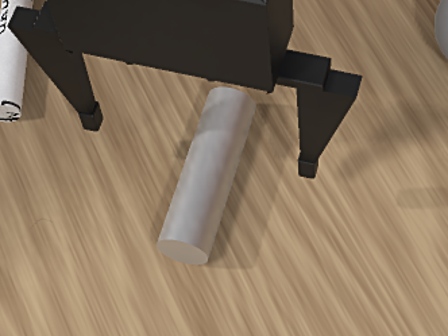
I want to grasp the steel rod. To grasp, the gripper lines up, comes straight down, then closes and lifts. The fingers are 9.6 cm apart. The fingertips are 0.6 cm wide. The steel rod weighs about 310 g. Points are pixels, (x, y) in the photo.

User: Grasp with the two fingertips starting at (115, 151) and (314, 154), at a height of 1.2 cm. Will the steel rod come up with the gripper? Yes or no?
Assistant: Yes
